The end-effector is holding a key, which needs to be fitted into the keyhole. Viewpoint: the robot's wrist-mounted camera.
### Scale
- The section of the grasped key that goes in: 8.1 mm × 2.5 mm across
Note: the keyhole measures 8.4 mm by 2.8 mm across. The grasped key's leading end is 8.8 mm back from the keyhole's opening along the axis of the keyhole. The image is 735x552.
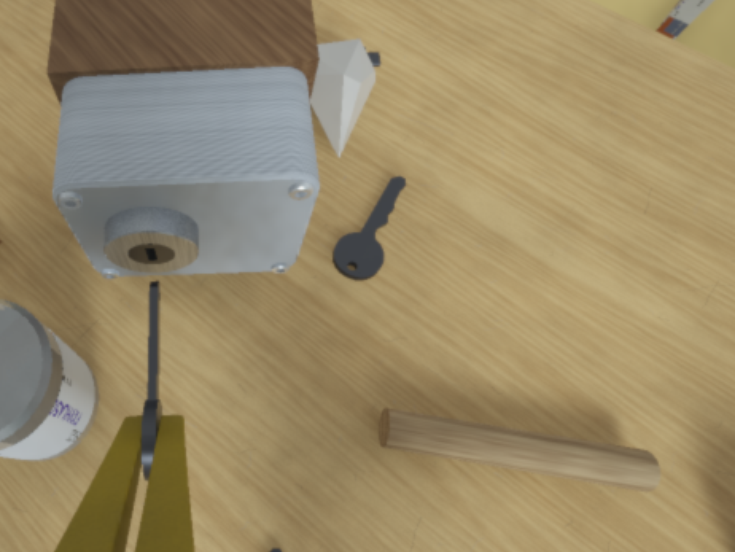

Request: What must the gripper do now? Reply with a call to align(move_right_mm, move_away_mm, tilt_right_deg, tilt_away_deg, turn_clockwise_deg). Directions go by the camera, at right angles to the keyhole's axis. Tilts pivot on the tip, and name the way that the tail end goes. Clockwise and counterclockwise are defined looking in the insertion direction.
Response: align(-1.2, -0.5, 0, 0, -1)
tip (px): [155, 282]
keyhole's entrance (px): [151, 254]
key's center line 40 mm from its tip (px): [153, 424]
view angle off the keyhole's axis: 65°
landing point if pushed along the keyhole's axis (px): [155, 255]
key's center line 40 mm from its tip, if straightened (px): [153, 424]
